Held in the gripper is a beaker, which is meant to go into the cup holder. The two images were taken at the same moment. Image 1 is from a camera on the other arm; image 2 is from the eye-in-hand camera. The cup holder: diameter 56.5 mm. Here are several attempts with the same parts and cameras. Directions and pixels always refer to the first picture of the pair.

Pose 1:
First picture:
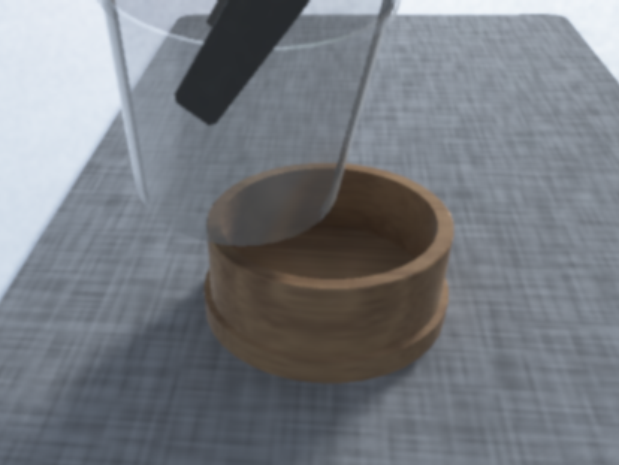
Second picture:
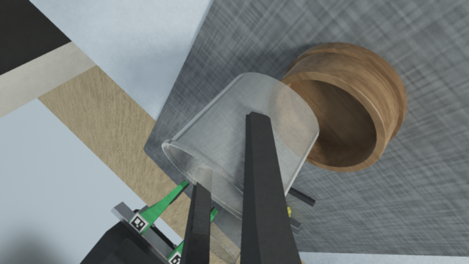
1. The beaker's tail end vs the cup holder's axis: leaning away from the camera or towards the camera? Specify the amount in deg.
11° towards
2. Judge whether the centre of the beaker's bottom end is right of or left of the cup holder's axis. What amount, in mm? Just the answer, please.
23 mm left
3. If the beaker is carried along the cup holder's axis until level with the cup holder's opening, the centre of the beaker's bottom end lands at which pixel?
(239, 221)

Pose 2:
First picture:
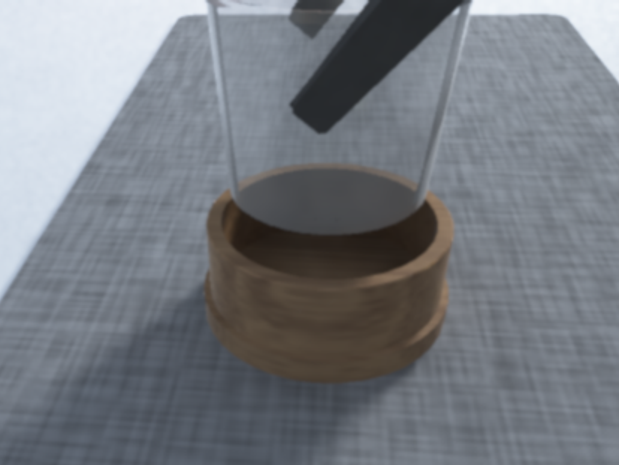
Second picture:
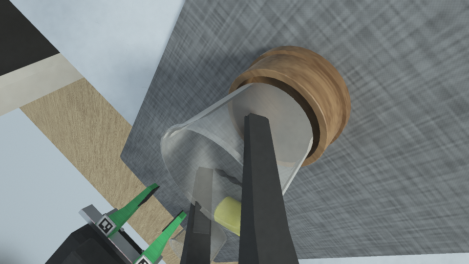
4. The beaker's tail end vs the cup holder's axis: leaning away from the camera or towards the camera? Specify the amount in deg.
0°
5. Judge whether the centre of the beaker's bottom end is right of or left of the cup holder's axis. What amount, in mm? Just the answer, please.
1 mm left
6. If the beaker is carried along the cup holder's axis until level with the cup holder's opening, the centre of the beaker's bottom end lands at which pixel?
(325, 209)

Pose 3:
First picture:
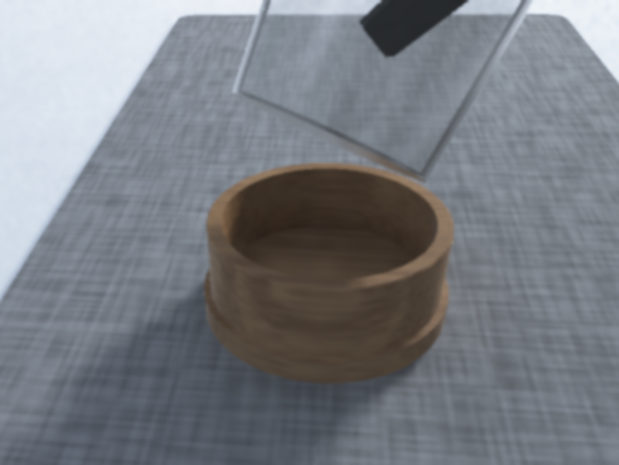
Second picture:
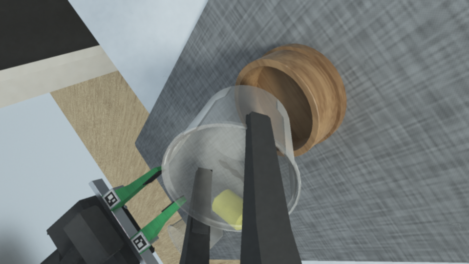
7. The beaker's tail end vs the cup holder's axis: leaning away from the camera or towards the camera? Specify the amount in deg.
26° away
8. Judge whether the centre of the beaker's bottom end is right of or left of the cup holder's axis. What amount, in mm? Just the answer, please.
1 mm left
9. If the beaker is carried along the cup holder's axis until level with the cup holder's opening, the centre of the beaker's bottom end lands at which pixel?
(324, 220)

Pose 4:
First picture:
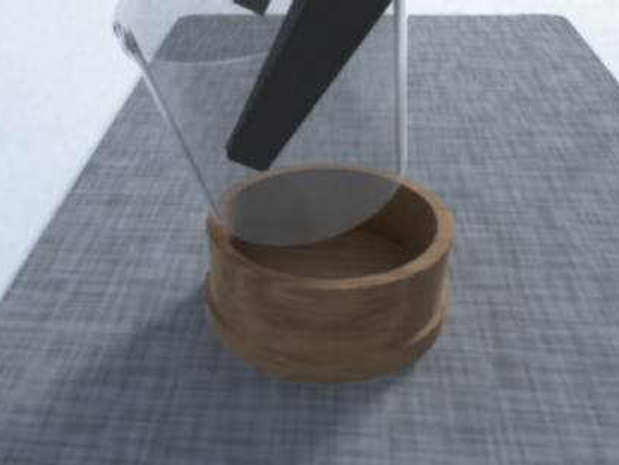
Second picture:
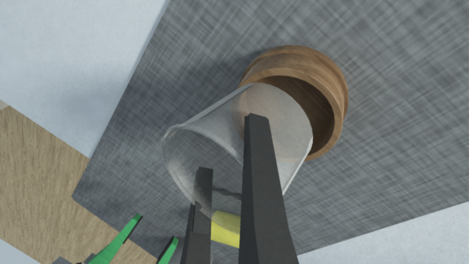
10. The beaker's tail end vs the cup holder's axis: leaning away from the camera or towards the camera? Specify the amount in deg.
12° towards
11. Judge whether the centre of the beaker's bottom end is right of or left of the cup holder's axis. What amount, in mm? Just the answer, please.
7 mm left
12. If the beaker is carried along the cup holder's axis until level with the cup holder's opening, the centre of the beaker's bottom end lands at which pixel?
(301, 217)

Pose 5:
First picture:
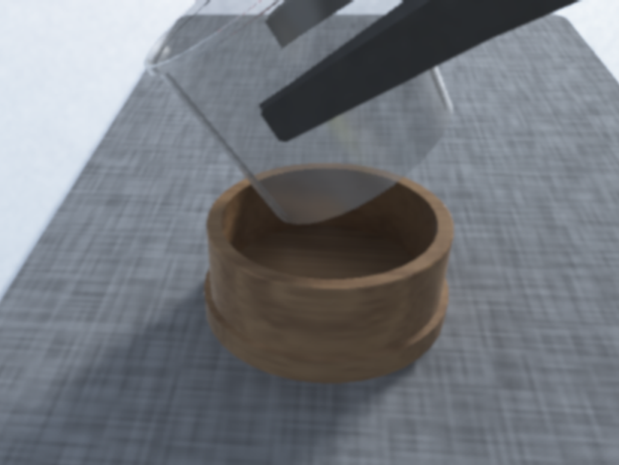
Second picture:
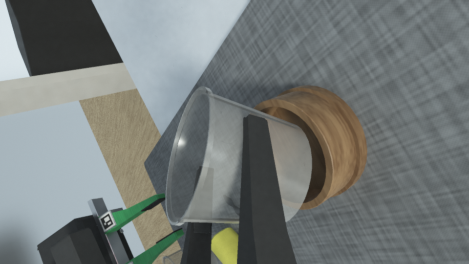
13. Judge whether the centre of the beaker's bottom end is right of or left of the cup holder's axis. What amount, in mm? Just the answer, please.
6 mm right
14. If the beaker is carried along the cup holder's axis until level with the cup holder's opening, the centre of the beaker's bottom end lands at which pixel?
(353, 203)
